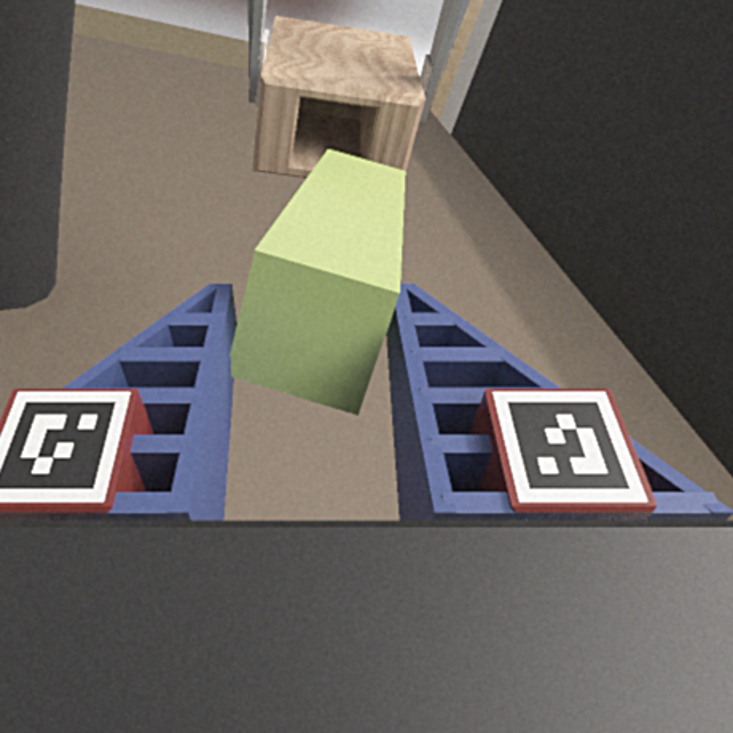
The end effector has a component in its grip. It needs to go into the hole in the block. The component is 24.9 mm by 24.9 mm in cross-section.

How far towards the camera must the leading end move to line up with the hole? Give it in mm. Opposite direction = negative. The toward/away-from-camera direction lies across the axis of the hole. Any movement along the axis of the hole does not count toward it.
10.4
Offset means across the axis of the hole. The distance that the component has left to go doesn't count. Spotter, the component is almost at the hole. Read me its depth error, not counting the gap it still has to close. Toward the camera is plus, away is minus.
-10.4 mm
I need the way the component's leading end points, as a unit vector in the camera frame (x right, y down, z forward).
[0.15, -0.33, 0.93]
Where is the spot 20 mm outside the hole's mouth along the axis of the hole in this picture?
[331, 169]
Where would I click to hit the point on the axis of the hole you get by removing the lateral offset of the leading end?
[331, 169]
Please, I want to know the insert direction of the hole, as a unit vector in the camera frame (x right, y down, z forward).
[0.04, -0.62, 0.78]
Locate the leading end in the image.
[355, 197]
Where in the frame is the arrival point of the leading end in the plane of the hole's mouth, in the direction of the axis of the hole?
[354, 165]
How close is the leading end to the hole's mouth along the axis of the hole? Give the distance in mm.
20.1 mm
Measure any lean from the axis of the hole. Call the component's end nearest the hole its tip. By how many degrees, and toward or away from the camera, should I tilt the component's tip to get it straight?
19 degrees, toward the camera.
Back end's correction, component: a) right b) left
a
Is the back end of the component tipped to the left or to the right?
left
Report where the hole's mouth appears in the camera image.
[332, 138]
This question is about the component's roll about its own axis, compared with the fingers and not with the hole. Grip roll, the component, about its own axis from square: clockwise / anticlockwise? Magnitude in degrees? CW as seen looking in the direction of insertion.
clockwise, 14 degrees
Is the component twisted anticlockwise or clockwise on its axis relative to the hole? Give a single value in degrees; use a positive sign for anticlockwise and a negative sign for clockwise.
-5
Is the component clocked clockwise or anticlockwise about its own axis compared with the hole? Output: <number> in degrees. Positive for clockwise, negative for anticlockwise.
5
